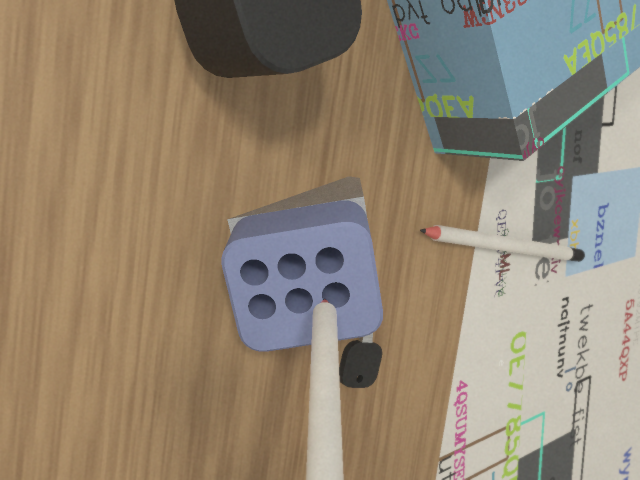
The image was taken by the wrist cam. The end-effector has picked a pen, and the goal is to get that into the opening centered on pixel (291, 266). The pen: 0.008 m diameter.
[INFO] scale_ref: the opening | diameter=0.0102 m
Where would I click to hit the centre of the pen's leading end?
[324, 299]
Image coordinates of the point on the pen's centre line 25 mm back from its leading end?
[324, 333]
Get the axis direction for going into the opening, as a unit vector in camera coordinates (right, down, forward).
[0.00, -0.33, 0.94]
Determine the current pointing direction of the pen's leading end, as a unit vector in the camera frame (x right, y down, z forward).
[0.00, -0.33, 0.94]
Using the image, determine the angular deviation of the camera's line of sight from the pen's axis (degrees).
25
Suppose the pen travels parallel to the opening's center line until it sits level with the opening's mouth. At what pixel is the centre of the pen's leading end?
[324, 292]
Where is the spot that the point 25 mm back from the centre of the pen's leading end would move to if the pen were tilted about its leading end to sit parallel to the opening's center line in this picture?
[324, 333]
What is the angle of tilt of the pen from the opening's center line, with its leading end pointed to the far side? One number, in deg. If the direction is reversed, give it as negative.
0
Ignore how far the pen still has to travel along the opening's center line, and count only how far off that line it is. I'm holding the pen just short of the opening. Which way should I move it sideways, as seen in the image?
Left.
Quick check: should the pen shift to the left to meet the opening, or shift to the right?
It should shift to the left.
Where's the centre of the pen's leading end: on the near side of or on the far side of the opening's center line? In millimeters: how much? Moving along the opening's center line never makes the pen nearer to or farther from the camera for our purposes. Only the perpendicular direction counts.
9.2 mm to the far side
